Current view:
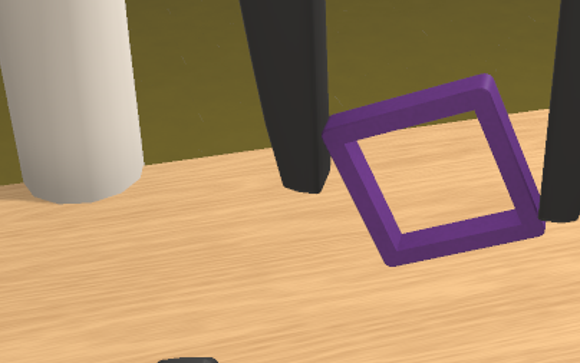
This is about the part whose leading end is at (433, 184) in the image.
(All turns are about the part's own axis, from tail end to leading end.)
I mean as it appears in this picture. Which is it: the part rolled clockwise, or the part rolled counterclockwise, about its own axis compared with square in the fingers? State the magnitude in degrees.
23.1° counterclockwise

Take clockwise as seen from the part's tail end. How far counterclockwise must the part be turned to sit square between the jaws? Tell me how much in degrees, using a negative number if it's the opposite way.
+23.1

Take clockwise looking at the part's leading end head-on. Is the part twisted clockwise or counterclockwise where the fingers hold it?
Counterclockwise

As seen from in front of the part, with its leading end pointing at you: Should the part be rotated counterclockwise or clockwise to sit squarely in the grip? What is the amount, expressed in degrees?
23.1° clockwise
